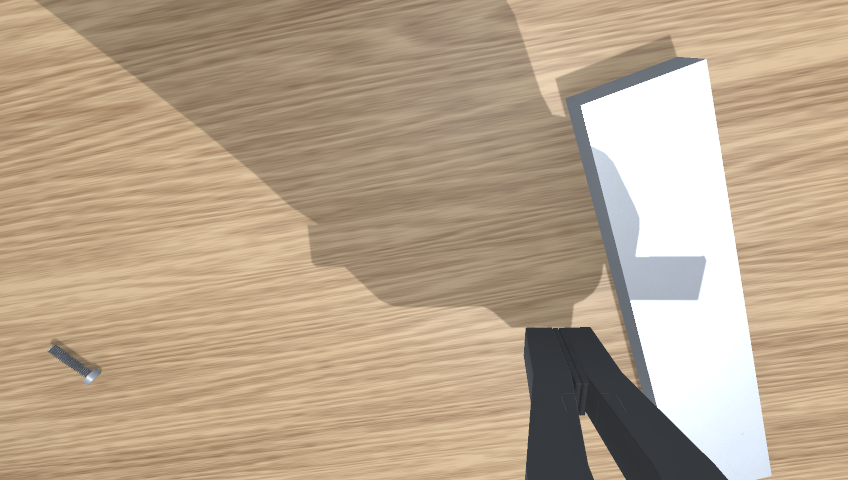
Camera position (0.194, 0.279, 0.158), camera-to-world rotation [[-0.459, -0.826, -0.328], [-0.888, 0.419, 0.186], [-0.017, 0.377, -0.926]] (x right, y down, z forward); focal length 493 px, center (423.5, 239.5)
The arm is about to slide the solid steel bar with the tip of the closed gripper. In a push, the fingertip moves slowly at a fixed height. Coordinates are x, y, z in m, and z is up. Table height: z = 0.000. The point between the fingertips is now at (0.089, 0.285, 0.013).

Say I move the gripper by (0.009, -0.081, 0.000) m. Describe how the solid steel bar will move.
It slides, and turns clockwise by about 40° (seen from above).
